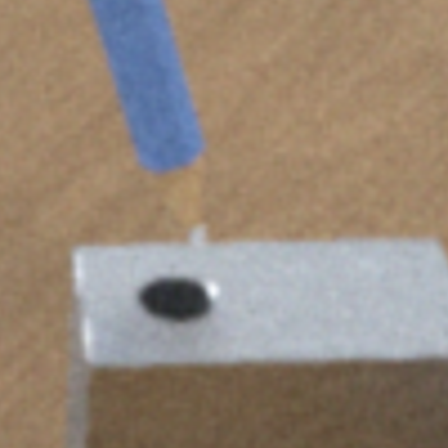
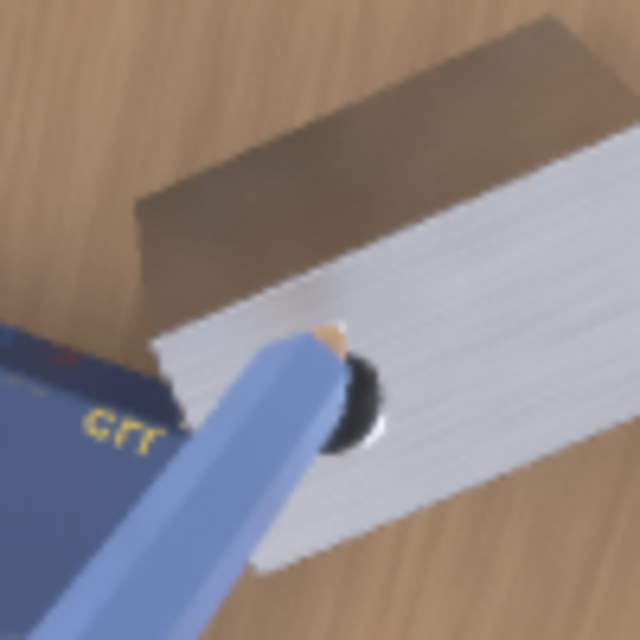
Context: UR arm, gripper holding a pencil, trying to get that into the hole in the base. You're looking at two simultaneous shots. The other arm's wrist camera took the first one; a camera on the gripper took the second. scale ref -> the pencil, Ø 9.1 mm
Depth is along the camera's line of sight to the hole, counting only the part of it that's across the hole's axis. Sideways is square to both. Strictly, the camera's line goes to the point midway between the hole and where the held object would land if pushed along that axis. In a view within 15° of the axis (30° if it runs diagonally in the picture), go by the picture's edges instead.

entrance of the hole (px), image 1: (176, 296)
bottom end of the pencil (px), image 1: (199, 247)
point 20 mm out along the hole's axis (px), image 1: (187, 173)
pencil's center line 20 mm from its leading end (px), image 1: (162, 122)
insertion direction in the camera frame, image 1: [-0.01, 0.80, 0.60]
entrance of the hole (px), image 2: (329, 405)
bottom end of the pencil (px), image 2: (340, 326)
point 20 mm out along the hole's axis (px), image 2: (353, 488)
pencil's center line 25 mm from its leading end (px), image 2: (273, 421)
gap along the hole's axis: 3 mm
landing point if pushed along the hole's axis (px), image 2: (337, 317)
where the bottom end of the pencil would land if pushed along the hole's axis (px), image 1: (198, 262)
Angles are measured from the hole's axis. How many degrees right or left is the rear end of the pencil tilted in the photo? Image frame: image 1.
19° left.
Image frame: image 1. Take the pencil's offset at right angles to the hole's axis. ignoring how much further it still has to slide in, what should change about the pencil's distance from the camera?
make it closer
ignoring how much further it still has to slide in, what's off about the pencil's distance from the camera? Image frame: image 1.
it's too far
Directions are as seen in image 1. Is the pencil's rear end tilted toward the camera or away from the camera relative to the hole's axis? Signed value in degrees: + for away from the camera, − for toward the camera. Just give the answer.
+5
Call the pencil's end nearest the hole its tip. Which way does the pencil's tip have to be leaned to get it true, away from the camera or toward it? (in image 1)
Away
